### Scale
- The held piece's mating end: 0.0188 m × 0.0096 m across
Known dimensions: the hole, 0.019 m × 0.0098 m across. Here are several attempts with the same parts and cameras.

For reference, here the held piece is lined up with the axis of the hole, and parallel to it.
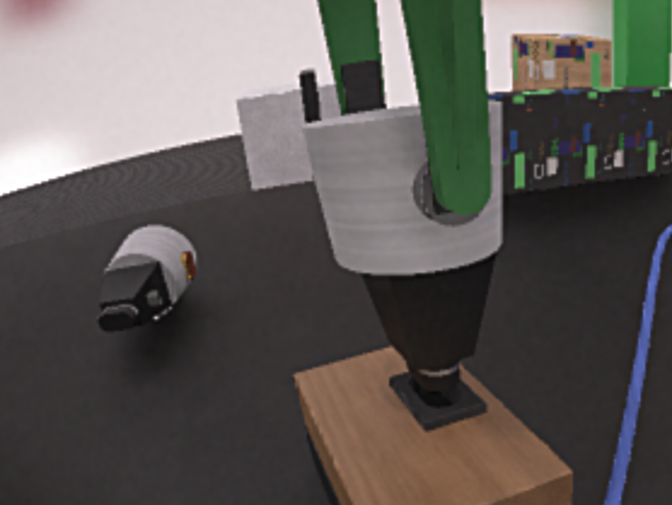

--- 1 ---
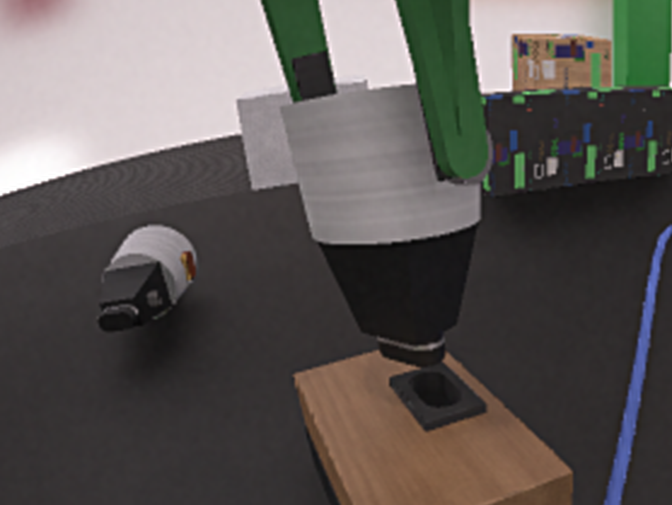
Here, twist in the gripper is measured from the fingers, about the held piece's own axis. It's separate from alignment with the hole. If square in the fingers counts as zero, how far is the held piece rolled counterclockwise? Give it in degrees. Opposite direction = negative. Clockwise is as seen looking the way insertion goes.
13
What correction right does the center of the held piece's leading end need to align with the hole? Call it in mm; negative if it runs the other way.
4
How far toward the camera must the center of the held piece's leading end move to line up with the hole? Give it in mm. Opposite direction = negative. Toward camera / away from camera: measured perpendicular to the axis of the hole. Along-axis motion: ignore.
3
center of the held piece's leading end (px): (412, 355)
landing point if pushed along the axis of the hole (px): (416, 385)
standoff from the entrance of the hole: 9 mm

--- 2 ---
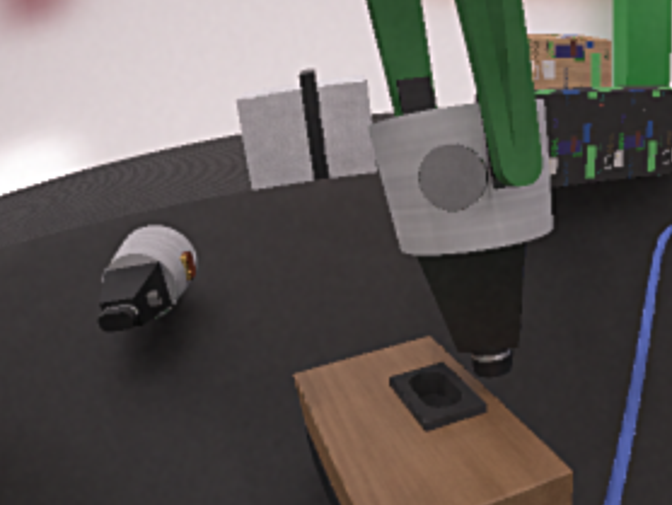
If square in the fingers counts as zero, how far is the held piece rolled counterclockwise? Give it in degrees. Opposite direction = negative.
-32
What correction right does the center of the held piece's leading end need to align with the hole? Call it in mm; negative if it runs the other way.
-15
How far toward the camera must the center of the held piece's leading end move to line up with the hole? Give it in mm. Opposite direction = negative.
6
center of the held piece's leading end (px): (494, 363)
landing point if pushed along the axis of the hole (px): (494, 371)
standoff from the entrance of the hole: 2 mm

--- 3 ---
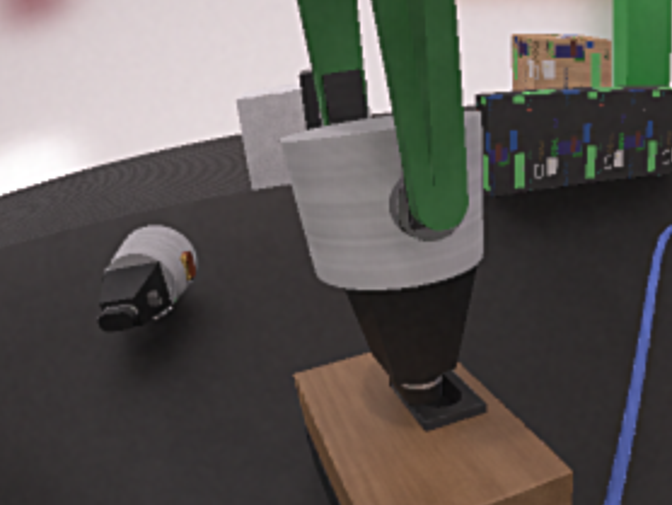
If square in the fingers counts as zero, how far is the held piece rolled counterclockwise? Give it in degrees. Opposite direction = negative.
0
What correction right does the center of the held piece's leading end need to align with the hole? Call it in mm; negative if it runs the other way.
5
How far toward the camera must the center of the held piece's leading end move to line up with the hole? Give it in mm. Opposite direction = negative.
-2
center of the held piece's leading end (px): (415, 386)
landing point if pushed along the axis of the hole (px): (417, 394)
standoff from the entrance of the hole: 2 mm

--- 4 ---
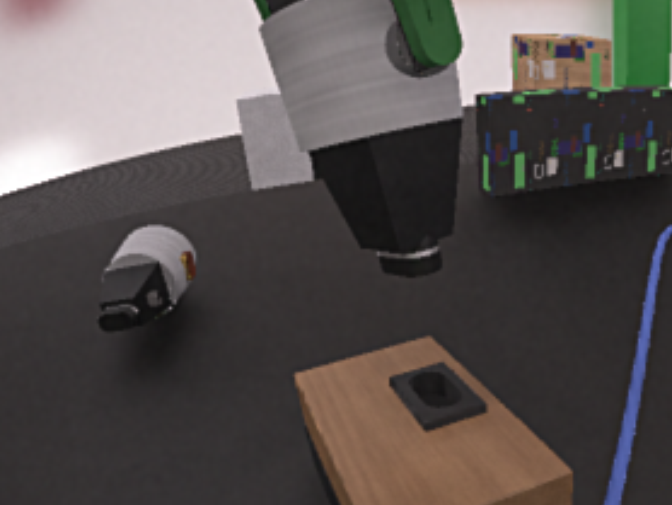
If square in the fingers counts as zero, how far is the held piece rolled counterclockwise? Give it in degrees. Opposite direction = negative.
-1
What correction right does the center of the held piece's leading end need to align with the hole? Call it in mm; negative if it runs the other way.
2
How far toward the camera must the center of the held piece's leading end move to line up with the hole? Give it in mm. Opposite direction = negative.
6
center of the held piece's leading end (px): (411, 269)
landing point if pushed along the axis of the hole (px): (425, 377)
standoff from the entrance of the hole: 29 mm

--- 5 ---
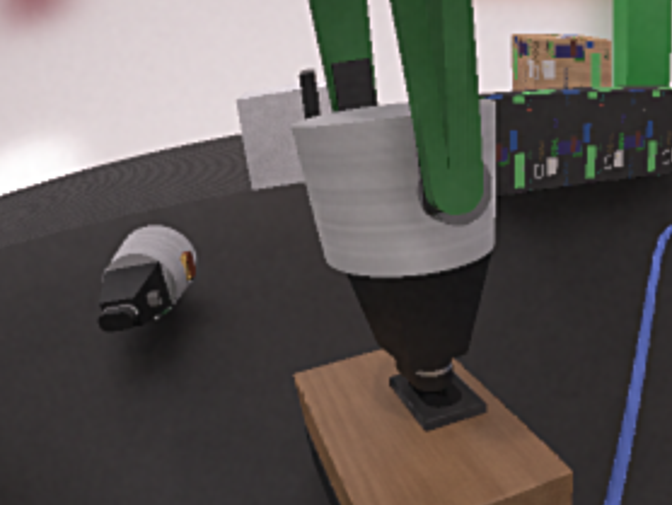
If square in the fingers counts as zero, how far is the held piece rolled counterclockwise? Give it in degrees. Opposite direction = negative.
7
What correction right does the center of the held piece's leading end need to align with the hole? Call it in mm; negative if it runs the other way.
2
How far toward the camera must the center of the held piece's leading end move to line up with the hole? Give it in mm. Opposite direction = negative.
-1
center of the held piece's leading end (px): (424, 374)
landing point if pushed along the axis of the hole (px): (426, 390)
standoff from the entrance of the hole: 5 mm

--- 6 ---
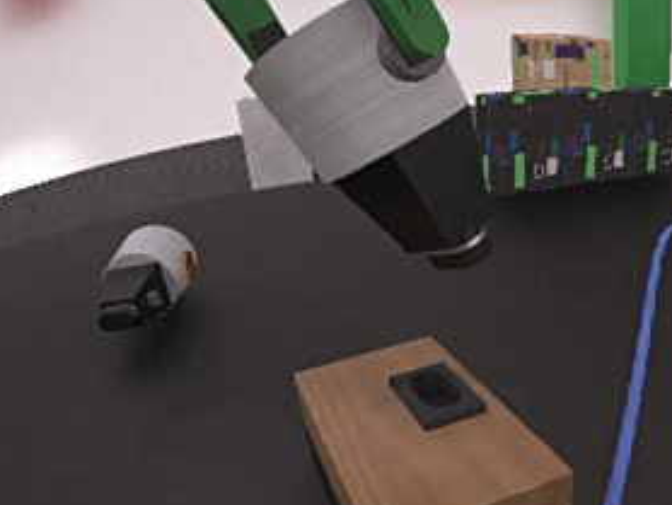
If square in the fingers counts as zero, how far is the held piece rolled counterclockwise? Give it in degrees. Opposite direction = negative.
0
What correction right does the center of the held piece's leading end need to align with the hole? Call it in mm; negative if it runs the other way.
-10
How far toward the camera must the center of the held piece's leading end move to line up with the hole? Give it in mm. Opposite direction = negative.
10
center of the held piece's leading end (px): (463, 259)
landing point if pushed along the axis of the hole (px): (472, 366)
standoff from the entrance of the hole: 29 mm
